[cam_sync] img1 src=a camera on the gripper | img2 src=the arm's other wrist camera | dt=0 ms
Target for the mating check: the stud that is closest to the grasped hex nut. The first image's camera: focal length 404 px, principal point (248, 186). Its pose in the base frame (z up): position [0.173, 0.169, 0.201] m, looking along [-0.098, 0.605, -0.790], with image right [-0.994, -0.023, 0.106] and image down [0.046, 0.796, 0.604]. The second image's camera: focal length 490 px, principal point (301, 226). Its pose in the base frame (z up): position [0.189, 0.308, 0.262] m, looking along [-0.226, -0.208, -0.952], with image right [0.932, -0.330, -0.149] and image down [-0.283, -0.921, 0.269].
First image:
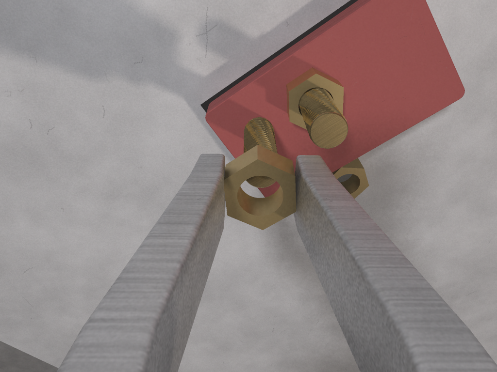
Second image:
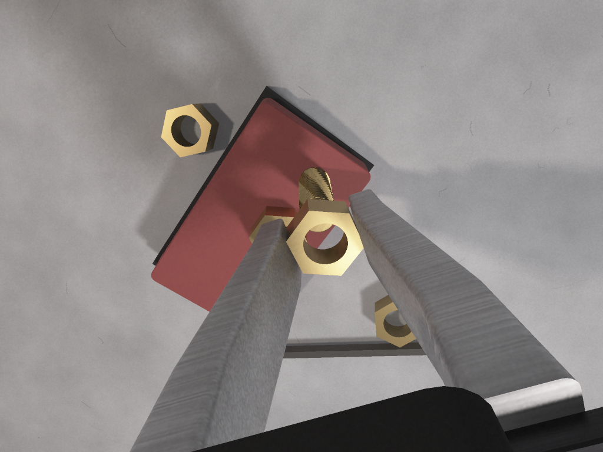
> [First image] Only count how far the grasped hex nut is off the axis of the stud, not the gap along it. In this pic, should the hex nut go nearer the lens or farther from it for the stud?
Farther

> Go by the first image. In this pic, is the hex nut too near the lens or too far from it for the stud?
Too near
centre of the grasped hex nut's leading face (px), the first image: (260, 179)
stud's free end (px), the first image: (261, 172)
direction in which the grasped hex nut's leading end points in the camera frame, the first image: [0.02, -0.47, 0.88]
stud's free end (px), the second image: (318, 215)
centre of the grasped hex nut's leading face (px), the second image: (323, 230)
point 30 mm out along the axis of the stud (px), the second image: (321, 245)
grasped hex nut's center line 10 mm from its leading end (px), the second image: (324, 240)
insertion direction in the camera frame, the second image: [-0.01, -0.38, 0.93]
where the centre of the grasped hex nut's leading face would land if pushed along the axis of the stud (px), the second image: (321, 220)
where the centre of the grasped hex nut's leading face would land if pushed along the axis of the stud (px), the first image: (259, 167)
